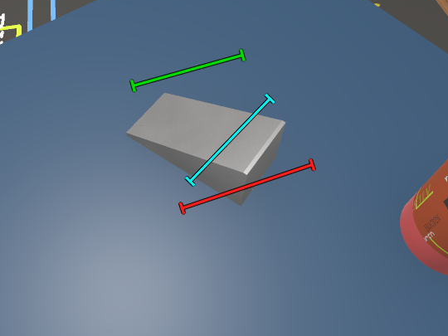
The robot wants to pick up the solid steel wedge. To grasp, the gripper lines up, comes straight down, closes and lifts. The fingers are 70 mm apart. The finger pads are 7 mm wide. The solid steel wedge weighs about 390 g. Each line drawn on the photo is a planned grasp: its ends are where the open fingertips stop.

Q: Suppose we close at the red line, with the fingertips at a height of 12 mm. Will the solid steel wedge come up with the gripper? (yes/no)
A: no
